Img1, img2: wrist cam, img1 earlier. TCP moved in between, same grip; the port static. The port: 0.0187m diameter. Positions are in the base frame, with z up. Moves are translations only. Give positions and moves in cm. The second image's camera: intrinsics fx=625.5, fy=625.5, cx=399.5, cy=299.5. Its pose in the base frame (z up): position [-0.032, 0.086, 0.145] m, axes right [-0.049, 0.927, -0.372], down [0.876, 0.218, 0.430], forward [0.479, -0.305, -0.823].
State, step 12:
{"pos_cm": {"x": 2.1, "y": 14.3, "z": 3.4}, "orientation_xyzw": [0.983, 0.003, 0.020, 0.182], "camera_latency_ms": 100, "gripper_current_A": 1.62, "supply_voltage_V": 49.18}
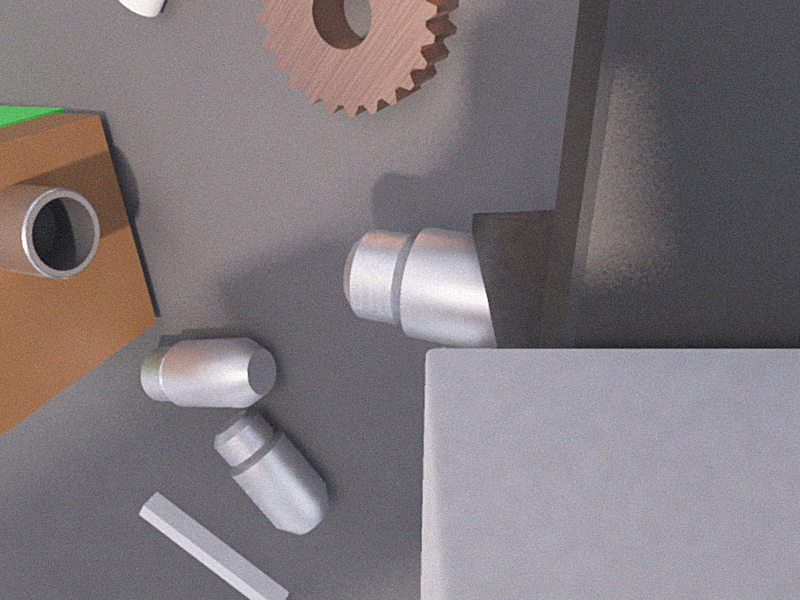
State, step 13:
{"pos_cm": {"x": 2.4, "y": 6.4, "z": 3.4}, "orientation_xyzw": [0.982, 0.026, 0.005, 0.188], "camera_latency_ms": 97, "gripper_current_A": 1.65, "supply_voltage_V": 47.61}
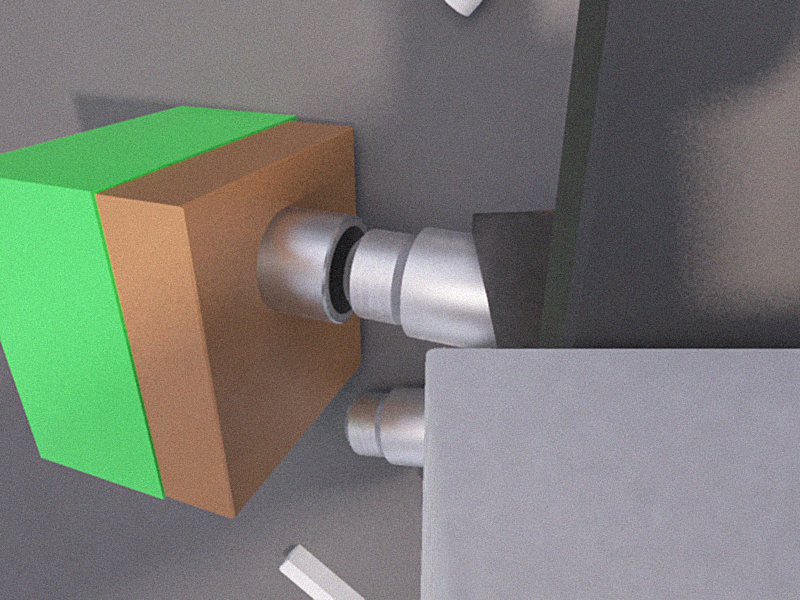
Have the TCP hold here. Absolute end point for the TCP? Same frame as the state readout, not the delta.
{"x": 2.4, "y": 6.4, "z": 3.4}
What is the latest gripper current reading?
1.65 A
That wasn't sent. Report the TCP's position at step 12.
{"x": 2.1, "y": 14.3, "z": 3.4}
